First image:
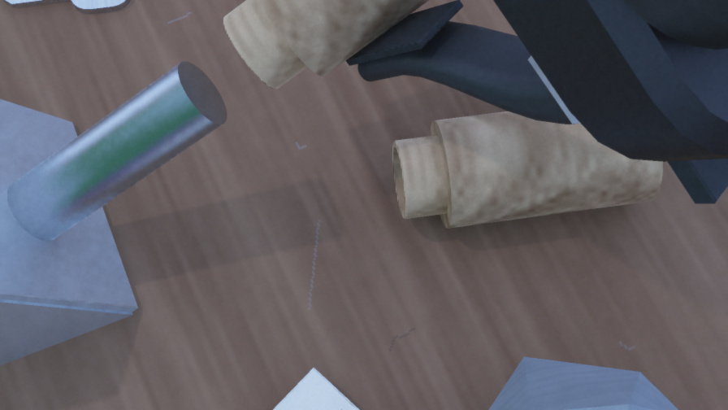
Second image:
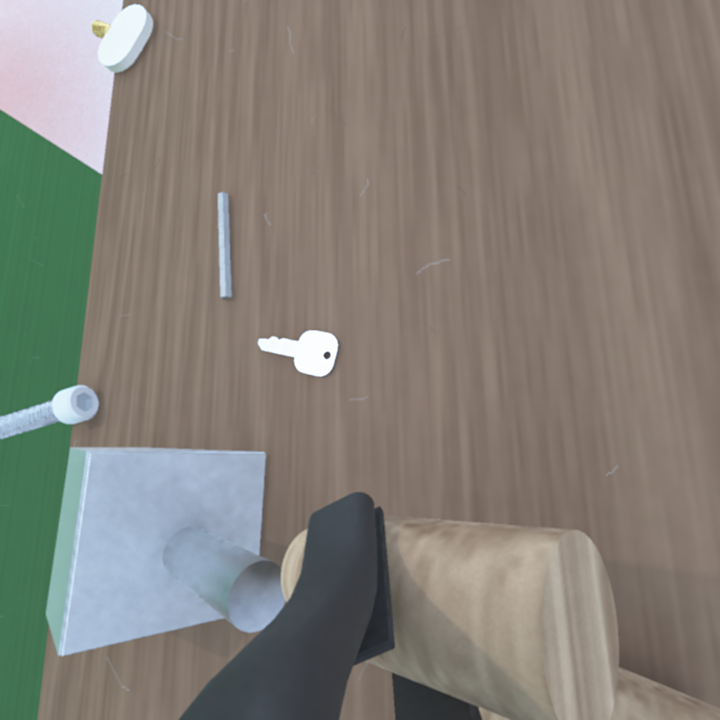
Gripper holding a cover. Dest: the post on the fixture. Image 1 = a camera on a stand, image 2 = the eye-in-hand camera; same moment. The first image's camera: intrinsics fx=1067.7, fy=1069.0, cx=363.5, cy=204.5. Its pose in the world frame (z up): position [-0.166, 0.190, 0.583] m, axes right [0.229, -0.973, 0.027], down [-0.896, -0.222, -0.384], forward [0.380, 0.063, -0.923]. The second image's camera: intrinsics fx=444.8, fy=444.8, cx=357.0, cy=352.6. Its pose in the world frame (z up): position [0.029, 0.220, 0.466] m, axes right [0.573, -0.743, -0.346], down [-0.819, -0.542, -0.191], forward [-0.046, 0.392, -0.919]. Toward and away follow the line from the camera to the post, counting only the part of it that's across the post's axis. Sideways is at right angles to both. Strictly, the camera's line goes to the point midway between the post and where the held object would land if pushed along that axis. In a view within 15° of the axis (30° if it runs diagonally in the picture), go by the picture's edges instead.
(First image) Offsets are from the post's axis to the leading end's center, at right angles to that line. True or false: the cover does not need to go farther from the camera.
True
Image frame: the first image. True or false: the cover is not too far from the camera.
False
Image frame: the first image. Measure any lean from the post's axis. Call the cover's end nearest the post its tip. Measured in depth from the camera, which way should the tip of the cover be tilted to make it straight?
Away from the camera
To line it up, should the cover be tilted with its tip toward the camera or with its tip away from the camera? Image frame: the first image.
Tilt it 6° with its tip away from the camera.
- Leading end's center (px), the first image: (250,53)
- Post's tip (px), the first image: (202,92)
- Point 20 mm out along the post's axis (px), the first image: (265,49)
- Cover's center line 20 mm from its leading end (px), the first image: (312,7)
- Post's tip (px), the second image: (258,595)
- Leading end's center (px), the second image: (314,569)
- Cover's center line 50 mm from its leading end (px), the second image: (468,604)
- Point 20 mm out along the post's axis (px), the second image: (296,618)
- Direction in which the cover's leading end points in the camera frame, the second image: [-0.69, 0.20, 0.69]
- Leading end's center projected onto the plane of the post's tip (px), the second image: (292,560)
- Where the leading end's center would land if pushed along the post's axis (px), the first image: (215,77)
